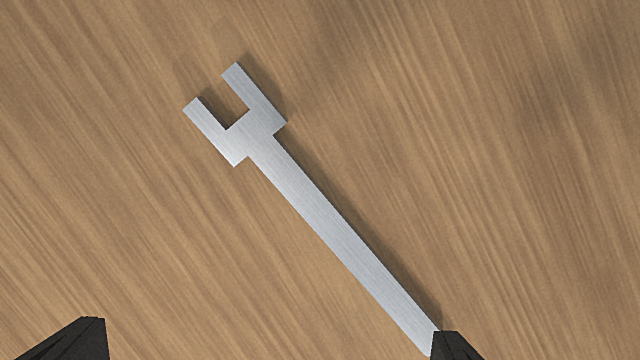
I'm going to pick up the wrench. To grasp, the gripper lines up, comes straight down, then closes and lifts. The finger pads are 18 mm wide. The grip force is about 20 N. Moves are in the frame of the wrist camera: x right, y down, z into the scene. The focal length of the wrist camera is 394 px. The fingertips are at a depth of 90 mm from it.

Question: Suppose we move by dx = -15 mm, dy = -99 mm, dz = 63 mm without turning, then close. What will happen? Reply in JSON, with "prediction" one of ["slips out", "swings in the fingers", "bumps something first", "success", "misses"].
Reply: {"prediction": "misses"}
